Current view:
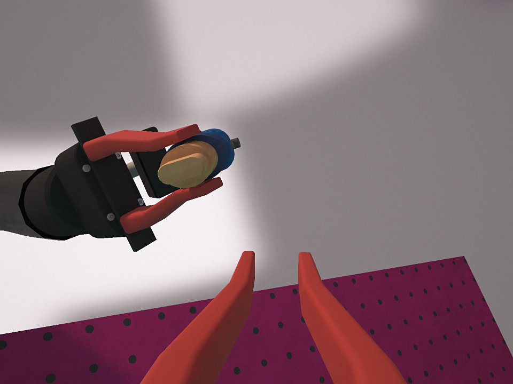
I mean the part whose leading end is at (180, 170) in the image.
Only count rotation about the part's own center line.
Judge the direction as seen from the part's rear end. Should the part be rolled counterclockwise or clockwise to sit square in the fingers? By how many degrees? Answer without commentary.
clockwise, 4°
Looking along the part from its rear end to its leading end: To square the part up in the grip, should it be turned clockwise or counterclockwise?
clockwise
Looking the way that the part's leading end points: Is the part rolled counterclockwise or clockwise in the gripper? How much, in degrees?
counterclockwise, 4°
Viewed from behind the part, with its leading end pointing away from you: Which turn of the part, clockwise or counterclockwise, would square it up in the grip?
clockwise
